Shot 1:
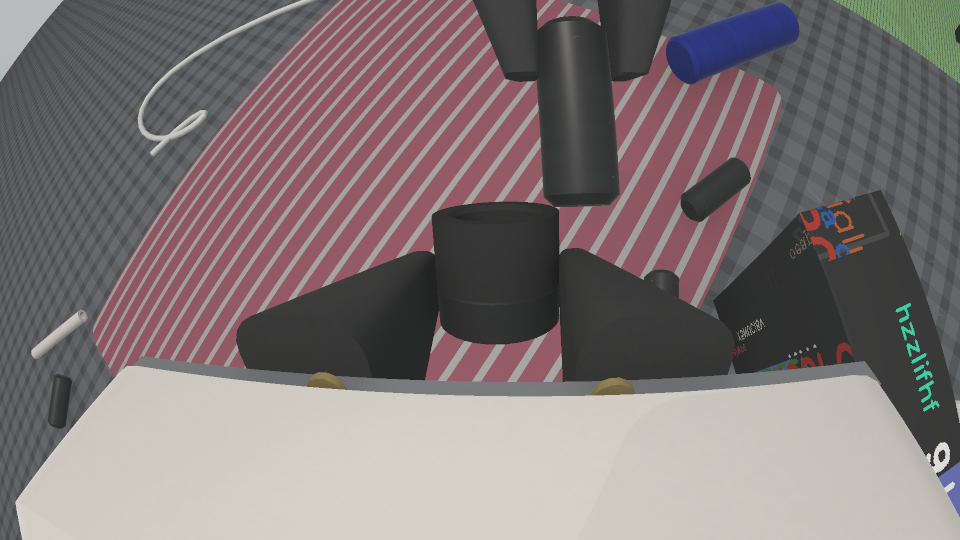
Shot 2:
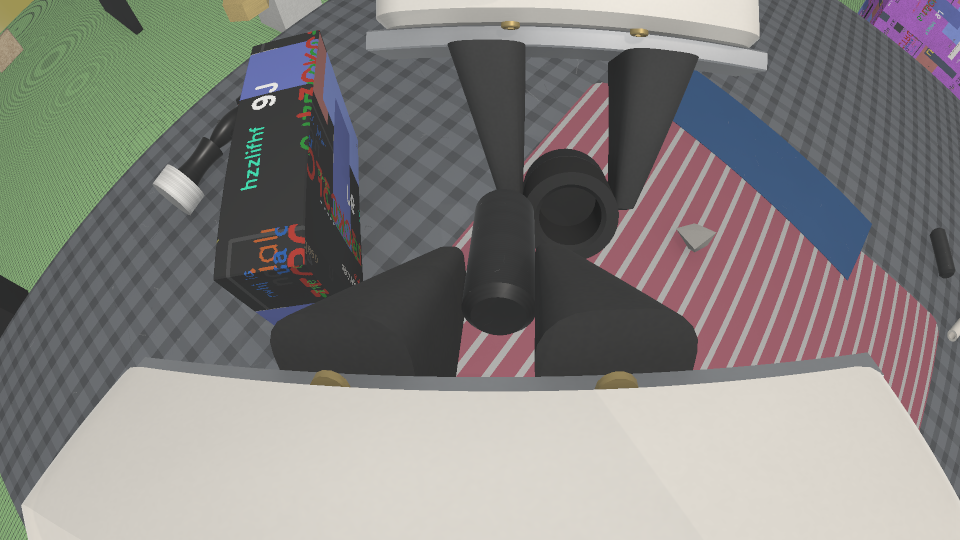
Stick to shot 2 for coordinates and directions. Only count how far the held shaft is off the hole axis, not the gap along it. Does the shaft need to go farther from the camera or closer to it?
Farther from the camera, by 4 mm.
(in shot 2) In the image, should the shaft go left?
No
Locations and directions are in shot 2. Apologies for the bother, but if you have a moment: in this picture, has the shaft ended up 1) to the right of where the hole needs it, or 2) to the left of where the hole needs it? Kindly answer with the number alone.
2
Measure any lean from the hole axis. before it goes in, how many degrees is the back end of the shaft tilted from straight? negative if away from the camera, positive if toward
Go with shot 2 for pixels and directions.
-12°
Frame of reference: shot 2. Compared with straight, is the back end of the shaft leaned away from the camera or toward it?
Away from the camera
